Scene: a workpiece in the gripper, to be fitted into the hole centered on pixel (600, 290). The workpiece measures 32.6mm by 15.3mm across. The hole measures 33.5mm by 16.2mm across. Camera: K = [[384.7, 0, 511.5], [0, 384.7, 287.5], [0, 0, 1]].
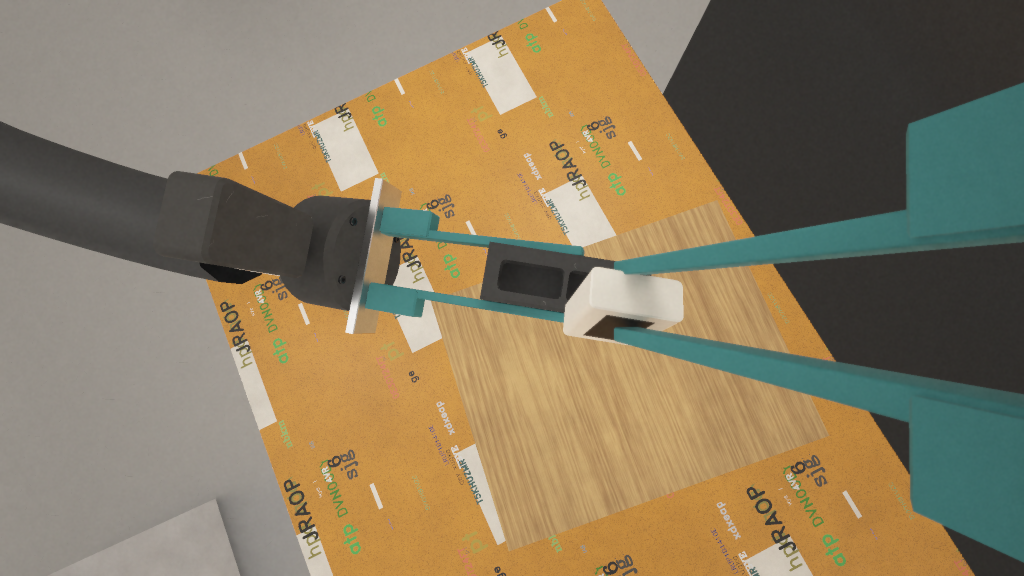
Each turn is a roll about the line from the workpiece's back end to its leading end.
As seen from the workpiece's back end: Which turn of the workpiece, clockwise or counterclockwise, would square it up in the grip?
Counterclockwise
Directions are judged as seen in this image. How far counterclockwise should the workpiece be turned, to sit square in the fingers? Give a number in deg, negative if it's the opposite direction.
10
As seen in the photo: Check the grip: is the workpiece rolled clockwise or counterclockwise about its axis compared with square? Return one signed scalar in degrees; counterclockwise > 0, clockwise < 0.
-10
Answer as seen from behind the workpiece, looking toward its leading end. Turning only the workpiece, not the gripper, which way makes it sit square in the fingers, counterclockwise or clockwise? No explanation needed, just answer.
Counterclockwise
